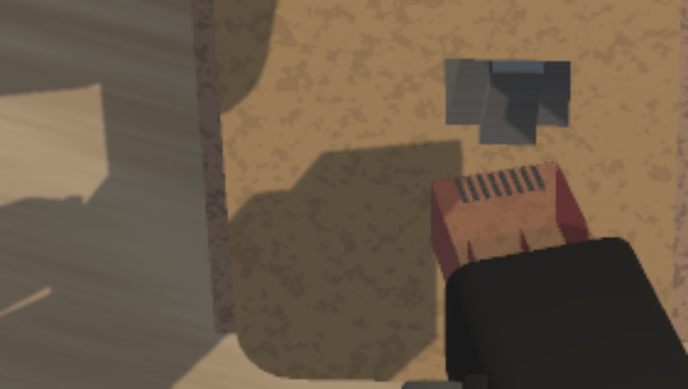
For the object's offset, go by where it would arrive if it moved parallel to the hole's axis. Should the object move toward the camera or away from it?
toward
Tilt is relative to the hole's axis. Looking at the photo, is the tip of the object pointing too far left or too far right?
It's pointing too far left.
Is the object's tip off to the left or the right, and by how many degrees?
The left, 19°
